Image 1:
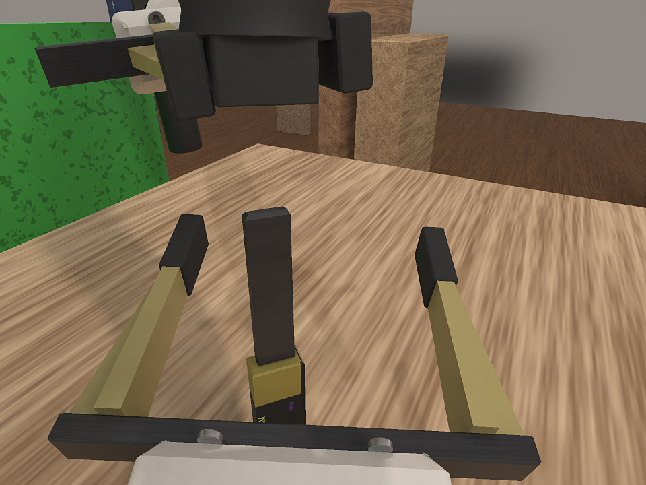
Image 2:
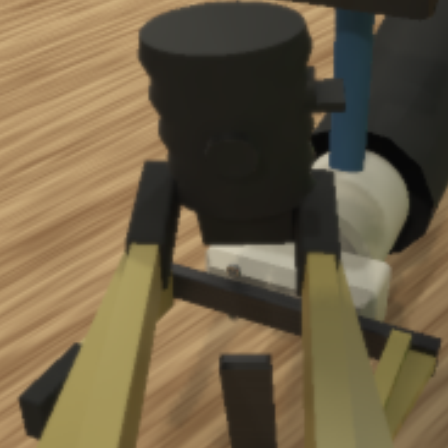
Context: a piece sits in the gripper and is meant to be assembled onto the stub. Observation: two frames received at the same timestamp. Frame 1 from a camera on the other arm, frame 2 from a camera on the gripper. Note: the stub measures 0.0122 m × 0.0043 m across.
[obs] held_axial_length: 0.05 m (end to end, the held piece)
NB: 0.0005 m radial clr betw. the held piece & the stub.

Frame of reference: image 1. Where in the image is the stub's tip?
(265, 210)
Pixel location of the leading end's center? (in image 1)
(263, 103)
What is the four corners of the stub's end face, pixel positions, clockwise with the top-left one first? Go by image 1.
(246, 211), (283, 206), (285, 209), (247, 214)
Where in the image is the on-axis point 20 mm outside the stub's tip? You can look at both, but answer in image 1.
(261, 134)
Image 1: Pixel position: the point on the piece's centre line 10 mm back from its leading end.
(260, 48)
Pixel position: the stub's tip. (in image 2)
(244, 358)
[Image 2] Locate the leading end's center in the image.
(249, 224)
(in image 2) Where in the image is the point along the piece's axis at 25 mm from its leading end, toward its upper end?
(237, 141)
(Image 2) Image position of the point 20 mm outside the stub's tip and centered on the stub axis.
(238, 304)
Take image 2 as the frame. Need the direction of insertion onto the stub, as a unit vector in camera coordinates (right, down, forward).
[0.05, 0.74, 0.67]
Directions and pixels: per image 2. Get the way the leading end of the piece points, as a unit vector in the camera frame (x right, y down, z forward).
[0.08, 0.66, 0.75]
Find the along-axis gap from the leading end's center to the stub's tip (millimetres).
30
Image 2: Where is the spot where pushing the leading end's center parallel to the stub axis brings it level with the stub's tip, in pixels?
(257, 310)
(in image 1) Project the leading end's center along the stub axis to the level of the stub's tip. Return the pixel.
(270, 235)
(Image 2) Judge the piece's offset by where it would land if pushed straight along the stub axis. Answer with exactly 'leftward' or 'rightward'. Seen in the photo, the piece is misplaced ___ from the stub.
rightward
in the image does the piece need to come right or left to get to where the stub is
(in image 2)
left
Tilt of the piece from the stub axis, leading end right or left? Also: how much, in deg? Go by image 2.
2° right
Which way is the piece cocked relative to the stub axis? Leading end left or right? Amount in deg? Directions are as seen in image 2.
2° right
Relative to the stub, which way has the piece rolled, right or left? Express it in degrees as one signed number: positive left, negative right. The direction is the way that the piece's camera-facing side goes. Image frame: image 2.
0
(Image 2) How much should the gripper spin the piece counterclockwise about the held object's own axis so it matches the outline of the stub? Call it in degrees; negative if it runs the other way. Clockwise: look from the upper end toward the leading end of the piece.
0
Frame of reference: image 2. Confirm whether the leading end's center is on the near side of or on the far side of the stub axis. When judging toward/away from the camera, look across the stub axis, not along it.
Far side
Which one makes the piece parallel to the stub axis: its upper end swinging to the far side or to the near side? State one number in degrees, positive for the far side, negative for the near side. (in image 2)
7
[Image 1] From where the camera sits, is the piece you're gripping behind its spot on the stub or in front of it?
In front
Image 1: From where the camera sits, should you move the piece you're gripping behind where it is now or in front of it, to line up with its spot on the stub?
Behind
